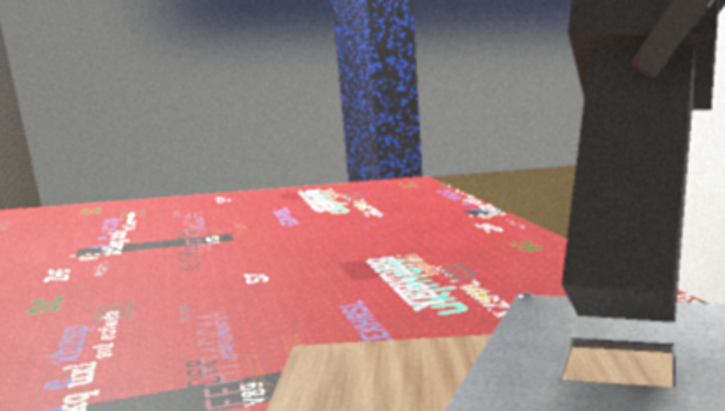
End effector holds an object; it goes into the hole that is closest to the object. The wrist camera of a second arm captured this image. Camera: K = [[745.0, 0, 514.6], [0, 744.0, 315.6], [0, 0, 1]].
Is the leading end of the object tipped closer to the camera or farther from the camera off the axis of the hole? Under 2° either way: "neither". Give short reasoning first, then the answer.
If it were straight, the object would be seen about 71° from end-on
It's seen about 106° from end-on
Its top leans 106 - 71 = 35° farther from the camera, so its leading end points closer to the camera
So: Closer

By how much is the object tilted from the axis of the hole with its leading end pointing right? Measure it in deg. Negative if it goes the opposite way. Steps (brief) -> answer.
Leading end at (620, 305)
50 mm back along its center line: (633, 180)
If it were straight, that would be at (625, 167)
The difference has a component of 8.7 px right
At about 2.8 px/mm, that's 8.7 / 2.8 = 3.1 mm
Its top leans asin(3.1 / 50) = 4° that way, so its leading end points left
So: -4

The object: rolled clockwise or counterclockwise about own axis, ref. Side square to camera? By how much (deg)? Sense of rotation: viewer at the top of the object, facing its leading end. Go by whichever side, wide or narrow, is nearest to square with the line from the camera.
6° clockwise

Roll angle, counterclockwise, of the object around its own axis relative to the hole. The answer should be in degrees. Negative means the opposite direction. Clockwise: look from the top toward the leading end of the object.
-4

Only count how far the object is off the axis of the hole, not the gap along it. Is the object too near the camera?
No

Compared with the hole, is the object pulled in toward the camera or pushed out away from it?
Pushed out
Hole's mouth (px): (619, 360)
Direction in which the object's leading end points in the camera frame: [-0.13, 0.96, -0.25]
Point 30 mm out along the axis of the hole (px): (621, 281)
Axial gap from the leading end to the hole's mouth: 19.5 mm
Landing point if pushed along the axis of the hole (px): (619, 355)
